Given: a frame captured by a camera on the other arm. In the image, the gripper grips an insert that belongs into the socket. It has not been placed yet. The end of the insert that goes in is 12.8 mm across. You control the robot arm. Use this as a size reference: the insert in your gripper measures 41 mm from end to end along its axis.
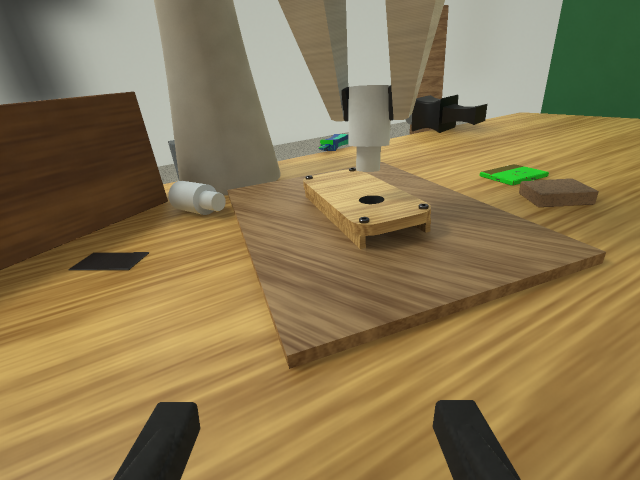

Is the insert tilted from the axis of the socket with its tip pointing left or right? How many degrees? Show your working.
Tip at (367, 170)
30 mm back along its center line: (369, 110)
If it were straight, that would be at (366, 111)
The difference has a component of 3.1 px right
At about 2.01 px/mm, that's 3.1 / 2.01 = 1.5 mm
Its top leans asin(1.5 / 30) = 3° that way, so its tip points left
So: left, 3 degrees
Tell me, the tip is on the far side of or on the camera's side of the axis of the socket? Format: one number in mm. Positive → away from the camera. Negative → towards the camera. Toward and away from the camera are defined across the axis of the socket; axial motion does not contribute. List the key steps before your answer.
Tip at (367, 170), socket at (371, 199)
Gap along the axis ≈ 15.5 mm
Pushed straight in, it lands at (368, 197)
Its miss has a component of 2.4 px away from the camera
Scale that way ≈ 0.62 px/mm
Offset = 2.4 / 0.62 = 3.9 mm
So: 3.9
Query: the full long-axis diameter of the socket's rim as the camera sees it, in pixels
26 px
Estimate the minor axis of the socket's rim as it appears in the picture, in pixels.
9 px
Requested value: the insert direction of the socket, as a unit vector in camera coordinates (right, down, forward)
[0.09, 0.89, 0.45]
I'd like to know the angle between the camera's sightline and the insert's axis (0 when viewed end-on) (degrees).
81 degrees
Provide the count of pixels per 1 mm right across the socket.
1.8
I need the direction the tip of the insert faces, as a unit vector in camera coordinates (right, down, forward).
[0.02, 0.94, 0.35]
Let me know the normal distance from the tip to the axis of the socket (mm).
4.2 mm
